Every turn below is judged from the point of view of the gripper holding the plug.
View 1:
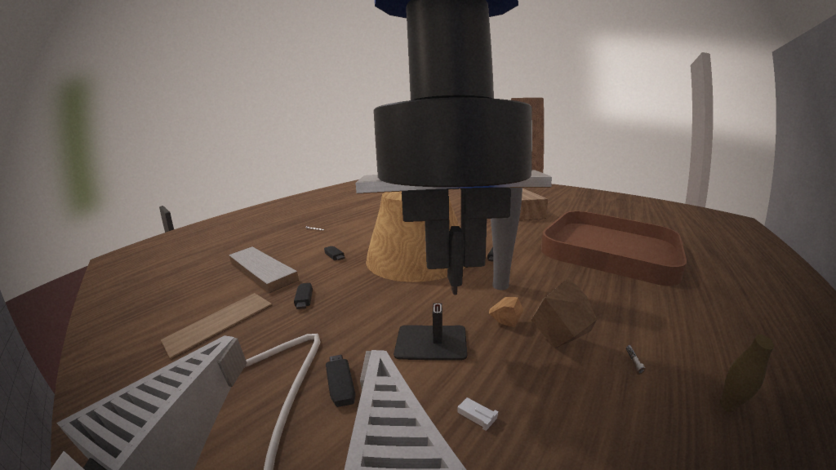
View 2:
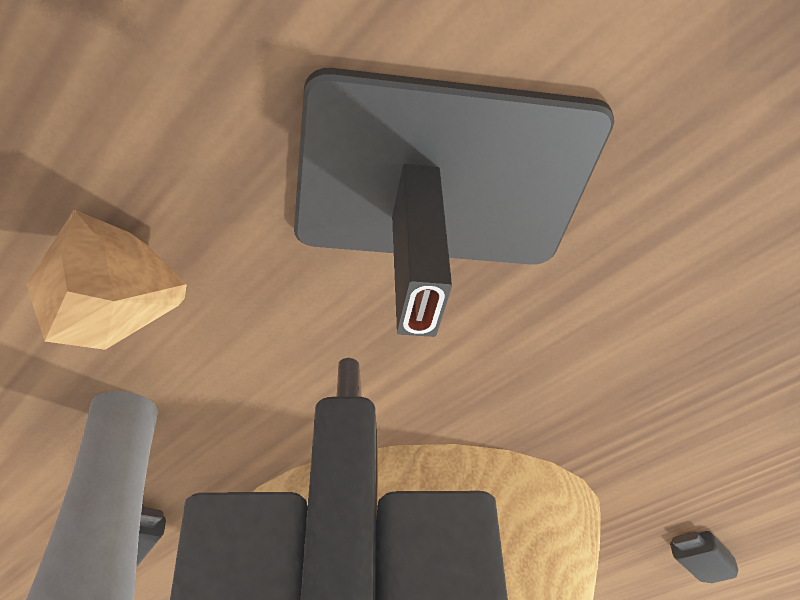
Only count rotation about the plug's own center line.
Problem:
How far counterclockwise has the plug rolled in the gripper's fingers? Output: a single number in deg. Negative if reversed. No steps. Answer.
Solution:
4
